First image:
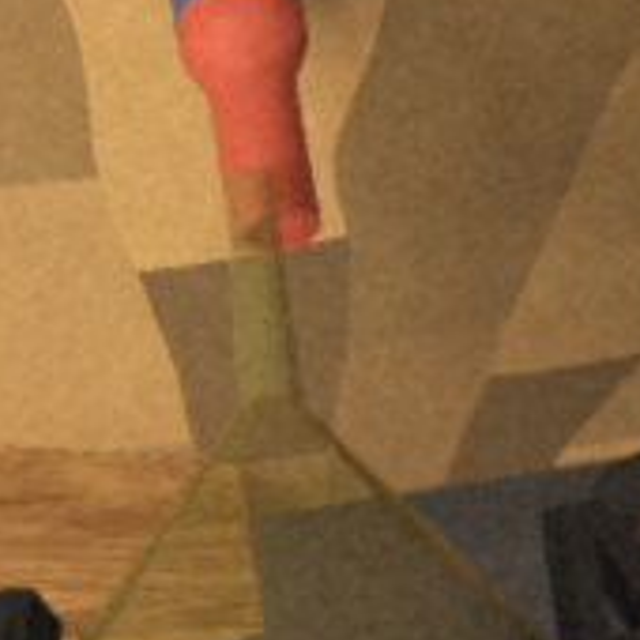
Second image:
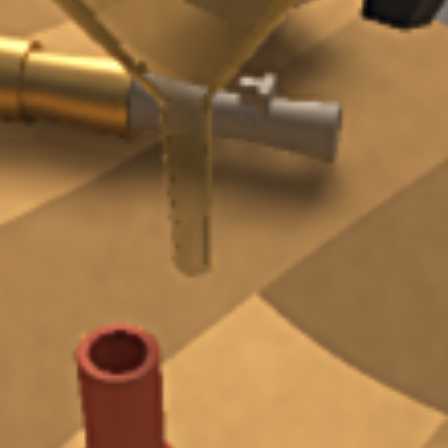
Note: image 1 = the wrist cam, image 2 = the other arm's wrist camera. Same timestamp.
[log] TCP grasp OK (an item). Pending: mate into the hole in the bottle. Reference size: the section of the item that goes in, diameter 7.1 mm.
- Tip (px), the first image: [249, 180]
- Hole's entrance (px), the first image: [277, 233]
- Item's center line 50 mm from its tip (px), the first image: [290, 609]
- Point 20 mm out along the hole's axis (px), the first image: [302, 376]
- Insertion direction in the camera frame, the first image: [-0.16, -0.97, 0.21]
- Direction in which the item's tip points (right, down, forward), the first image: [-0.09, -0.97, 0.24]
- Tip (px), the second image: [193, 263]
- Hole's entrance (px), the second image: [118, 352]
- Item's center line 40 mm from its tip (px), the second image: [179, 9]
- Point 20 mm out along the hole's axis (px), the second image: [108, 244]
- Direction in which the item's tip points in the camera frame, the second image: [-0.02, 0.68, 0.74]
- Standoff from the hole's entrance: 2.7 mm
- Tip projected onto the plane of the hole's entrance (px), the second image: [193, 277]
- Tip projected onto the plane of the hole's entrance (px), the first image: [246, 159]
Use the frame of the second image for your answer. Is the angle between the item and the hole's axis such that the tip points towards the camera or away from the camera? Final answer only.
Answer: Towards
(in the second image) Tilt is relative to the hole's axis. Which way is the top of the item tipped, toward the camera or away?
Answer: away
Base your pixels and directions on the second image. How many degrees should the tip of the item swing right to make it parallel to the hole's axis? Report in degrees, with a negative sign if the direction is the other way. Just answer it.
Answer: -1
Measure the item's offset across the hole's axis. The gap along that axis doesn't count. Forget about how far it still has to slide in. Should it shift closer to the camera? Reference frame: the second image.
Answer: Yes
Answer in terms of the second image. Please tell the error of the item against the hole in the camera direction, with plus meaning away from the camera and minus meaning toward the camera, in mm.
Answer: +14.7 mm
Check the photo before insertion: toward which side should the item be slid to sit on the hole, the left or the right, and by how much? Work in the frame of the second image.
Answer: The left, 11.5 mm
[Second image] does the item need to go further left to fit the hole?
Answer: yes
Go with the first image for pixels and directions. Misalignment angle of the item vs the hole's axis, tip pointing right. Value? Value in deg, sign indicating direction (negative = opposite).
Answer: +4
